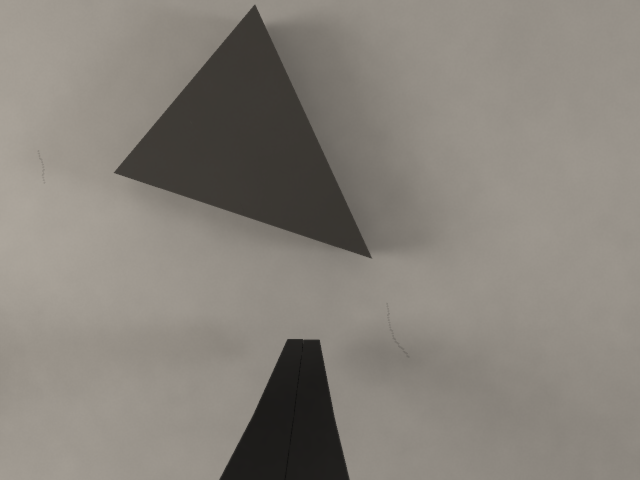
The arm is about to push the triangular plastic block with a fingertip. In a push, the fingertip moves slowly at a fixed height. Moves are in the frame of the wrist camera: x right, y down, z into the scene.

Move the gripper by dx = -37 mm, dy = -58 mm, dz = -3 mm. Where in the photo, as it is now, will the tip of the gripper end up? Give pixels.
(188, 177)

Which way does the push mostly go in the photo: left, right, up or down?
up

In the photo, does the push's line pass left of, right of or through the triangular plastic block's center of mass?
Left of it

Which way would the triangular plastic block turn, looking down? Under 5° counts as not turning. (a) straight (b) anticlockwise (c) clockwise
c

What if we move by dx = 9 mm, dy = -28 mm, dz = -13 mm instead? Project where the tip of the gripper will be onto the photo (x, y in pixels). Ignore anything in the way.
(330, 270)

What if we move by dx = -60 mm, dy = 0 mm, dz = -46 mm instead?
(47, 397)

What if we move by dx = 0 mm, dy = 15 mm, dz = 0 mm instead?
(303, 399)

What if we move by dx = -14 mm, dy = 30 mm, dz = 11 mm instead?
(264, 431)

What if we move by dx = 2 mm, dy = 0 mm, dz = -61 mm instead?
(302, 419)
